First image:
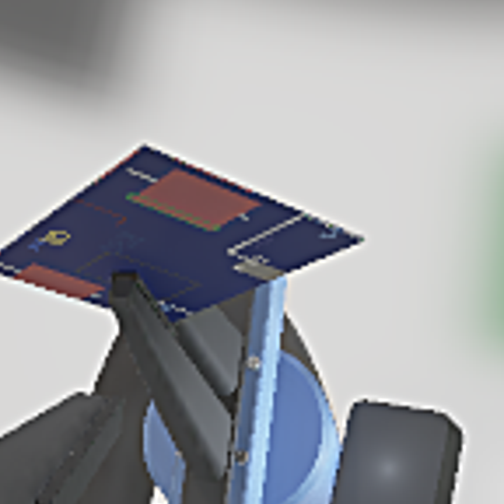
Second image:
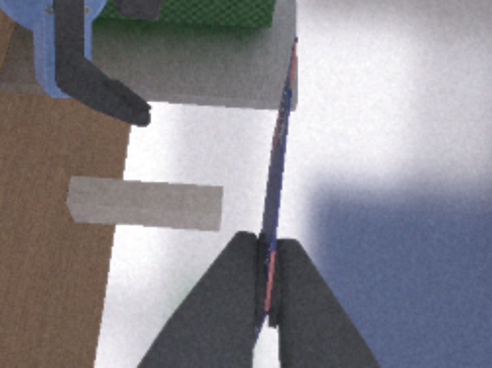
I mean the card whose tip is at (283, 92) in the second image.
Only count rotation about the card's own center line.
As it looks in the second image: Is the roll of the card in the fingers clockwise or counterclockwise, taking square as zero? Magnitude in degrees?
clockwise, 1°
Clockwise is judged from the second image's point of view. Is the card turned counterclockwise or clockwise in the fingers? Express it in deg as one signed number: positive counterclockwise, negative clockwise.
-1
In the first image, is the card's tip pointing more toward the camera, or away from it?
toward
